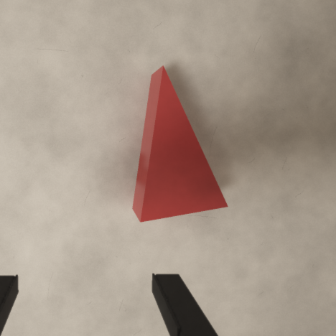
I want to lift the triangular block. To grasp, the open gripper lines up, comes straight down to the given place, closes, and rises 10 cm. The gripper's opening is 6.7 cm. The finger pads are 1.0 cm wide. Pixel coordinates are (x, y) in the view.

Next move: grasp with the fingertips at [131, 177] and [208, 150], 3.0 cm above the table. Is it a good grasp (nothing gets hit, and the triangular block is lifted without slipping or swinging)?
Yes.
